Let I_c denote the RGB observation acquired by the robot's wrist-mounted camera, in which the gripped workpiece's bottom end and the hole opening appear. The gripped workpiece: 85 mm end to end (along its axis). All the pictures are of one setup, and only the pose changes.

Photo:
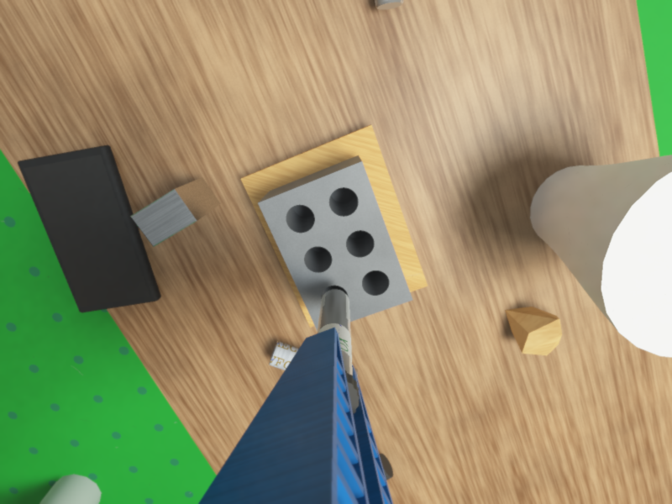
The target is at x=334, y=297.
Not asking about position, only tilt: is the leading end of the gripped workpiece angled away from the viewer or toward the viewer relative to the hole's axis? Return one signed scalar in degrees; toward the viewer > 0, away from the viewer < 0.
-2
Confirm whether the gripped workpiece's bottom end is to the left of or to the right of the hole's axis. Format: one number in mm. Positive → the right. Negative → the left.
0
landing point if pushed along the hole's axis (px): x=335, y=290

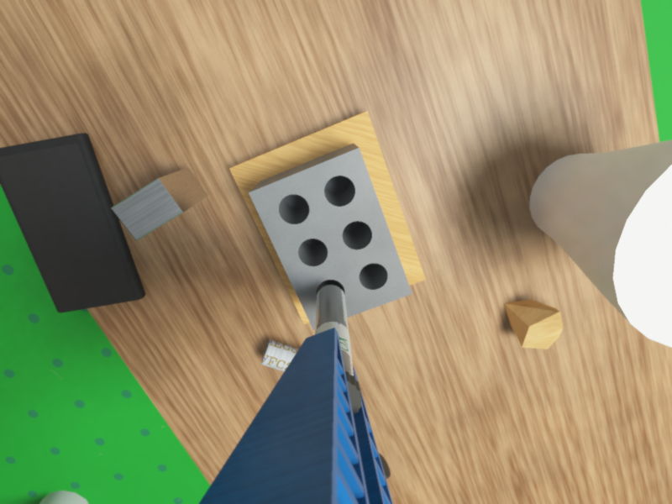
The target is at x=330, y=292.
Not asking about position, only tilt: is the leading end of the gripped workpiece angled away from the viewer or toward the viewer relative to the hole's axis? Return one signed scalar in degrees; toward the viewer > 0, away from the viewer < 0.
0
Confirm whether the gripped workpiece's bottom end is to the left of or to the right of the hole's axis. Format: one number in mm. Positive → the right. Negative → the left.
0
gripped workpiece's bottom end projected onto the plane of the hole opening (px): x=330, y=292

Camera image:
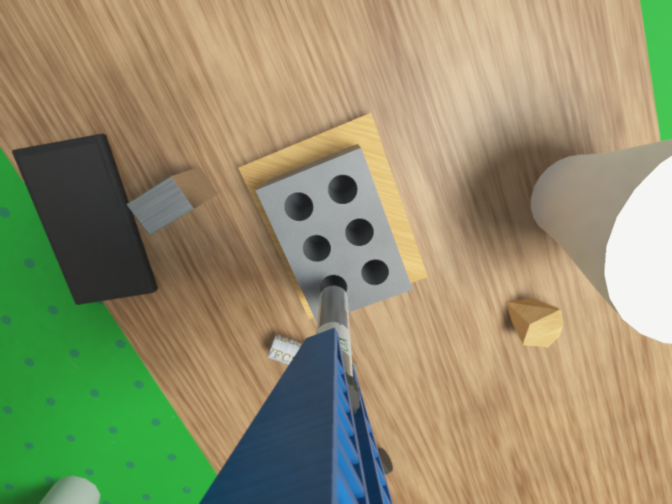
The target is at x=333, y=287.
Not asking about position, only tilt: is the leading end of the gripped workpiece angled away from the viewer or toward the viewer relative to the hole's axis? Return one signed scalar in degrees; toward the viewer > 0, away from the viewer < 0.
0
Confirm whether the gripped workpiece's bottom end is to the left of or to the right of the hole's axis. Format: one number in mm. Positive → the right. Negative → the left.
0
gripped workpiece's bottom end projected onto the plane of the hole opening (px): x=333, y=287

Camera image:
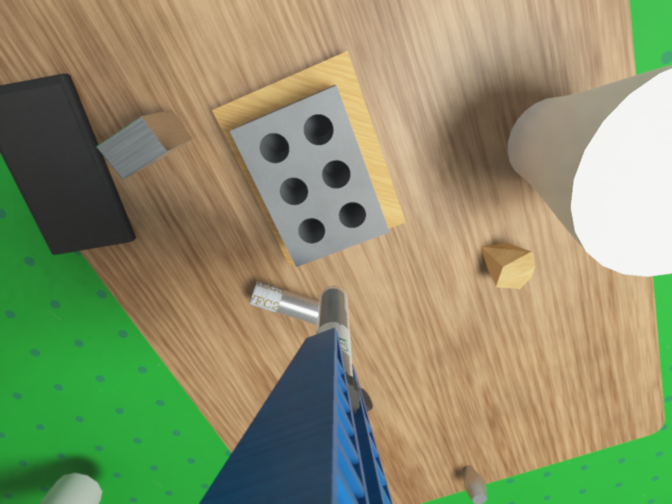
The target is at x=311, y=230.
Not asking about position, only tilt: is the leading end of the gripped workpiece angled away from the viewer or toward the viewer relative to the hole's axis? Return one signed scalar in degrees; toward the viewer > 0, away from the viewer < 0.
-5
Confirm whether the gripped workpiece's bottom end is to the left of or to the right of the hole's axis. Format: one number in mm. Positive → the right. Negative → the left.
12
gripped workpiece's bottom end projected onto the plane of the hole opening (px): x=331, y=273

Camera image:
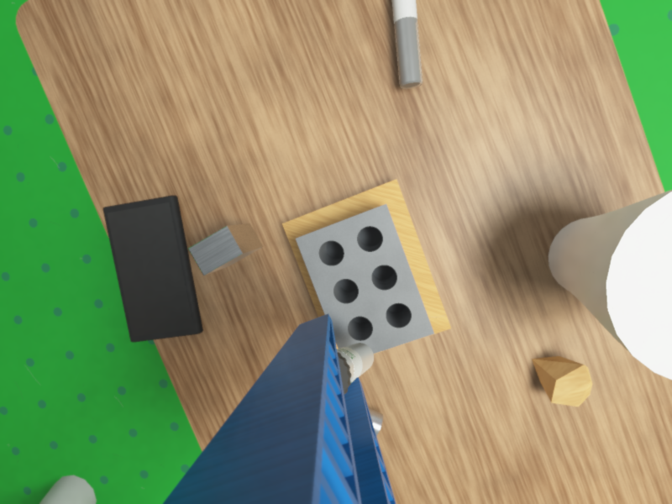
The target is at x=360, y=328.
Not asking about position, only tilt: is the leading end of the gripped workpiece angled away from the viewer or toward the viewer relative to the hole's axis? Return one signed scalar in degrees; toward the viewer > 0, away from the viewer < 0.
-15
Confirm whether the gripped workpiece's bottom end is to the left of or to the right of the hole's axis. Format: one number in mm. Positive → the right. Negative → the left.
2
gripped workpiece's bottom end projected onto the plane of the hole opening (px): x=362, y=338

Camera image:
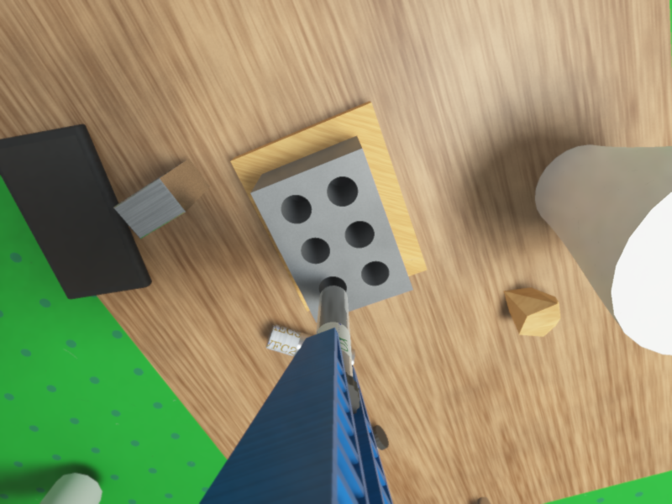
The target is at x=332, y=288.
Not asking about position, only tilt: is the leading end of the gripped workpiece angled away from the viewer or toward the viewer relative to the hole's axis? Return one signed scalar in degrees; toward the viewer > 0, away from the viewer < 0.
-7
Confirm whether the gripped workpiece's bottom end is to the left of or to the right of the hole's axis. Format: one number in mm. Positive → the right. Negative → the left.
0
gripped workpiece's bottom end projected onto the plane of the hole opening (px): x=333, y=288

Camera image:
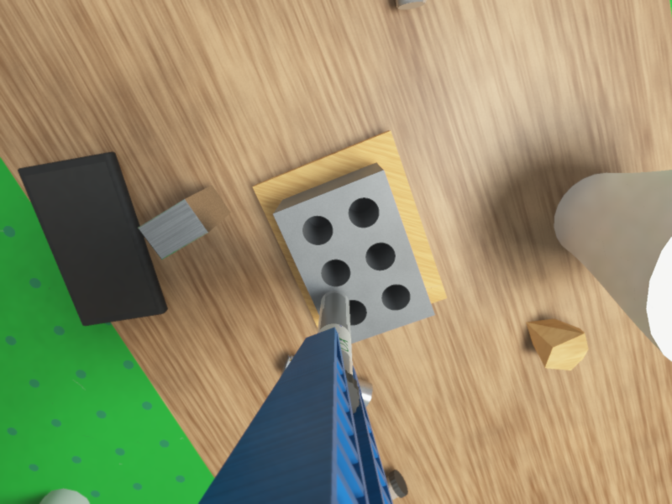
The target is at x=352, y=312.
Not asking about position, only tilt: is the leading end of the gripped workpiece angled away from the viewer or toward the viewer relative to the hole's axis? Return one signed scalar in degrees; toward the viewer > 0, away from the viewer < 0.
-3
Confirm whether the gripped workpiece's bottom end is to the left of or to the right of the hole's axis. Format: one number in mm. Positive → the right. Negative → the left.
-10
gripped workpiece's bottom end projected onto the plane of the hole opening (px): x=335, y=301

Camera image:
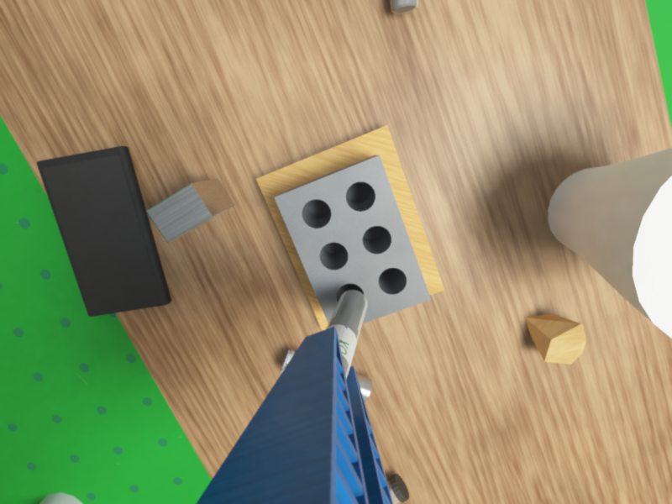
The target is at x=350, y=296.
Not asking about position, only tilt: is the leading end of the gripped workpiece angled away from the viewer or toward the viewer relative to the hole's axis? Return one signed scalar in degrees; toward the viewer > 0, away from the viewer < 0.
3
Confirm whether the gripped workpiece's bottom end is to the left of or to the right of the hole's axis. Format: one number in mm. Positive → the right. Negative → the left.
2
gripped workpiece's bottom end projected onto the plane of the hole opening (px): x=353, y=295
